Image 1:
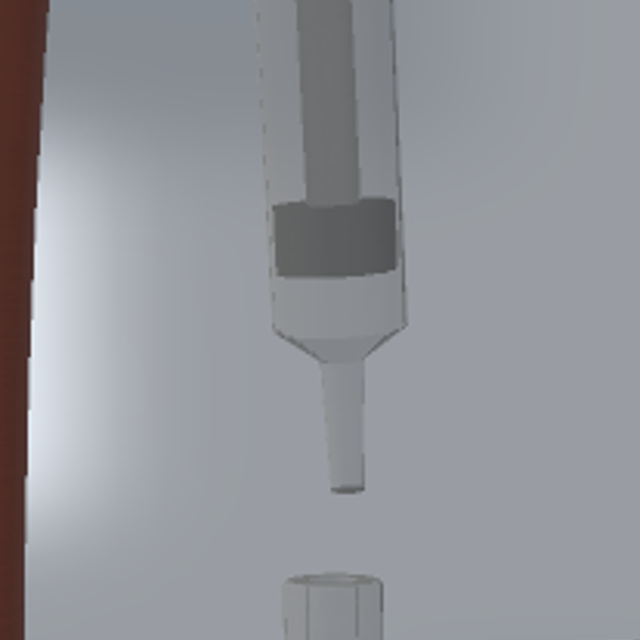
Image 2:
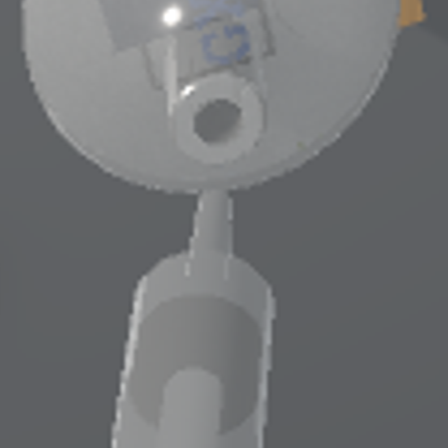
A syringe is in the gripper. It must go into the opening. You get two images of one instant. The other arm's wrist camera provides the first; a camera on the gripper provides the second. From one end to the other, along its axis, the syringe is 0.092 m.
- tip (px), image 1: (347, 489)
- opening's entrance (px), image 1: (332, 579)
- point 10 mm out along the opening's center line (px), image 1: (331, 473)
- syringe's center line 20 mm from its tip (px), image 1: (337, 273)
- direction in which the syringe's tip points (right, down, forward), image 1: [0.06, 0.98, 0.18]
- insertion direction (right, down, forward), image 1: [0.01, 1.00, 0.03]
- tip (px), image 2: (215, 203)
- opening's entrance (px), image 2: (218, 122)
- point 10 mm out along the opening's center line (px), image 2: (223, 173)
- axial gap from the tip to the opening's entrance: 9 mm
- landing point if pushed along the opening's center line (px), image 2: (211, 158)
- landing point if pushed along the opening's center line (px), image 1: (348, 584)
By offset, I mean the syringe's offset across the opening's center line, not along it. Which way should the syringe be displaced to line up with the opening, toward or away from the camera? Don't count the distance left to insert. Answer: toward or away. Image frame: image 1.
away
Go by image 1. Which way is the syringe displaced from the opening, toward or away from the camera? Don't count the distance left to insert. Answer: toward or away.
toward
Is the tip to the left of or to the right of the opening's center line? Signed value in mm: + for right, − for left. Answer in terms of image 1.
1
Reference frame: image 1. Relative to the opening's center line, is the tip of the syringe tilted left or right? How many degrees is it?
2 degrees right
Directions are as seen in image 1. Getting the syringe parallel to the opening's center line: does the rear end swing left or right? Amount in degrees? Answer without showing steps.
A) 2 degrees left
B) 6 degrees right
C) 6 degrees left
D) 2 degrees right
D
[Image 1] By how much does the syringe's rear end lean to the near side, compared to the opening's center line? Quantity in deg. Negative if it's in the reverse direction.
9
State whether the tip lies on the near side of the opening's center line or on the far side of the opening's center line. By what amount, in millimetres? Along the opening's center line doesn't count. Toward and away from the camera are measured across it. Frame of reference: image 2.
4 mm to the far side
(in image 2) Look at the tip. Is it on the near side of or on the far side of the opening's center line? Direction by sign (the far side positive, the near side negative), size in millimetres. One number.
4
